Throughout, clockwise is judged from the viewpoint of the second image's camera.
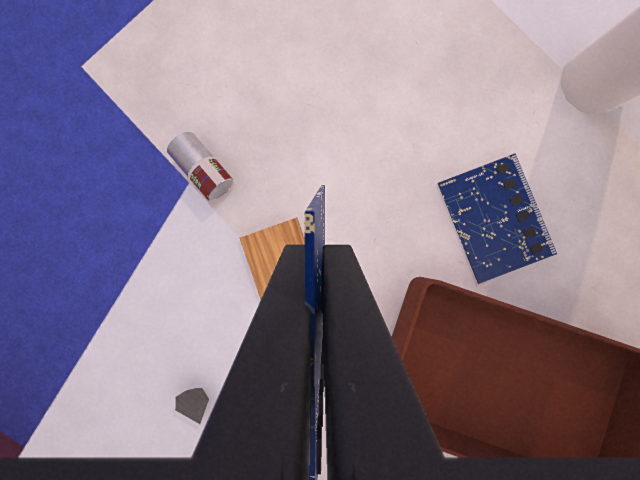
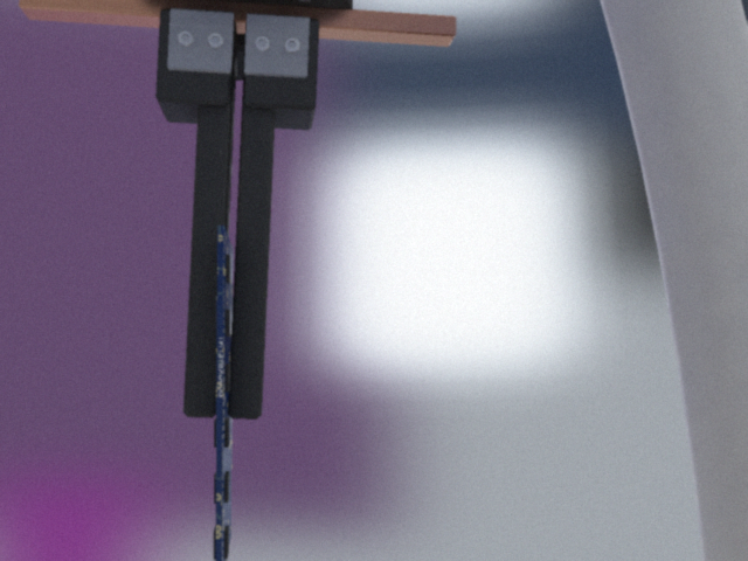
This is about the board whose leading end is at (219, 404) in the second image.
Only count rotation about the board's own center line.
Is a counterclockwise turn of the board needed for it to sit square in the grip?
no

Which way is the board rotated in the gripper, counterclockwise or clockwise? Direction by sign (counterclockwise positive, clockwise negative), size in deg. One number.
2
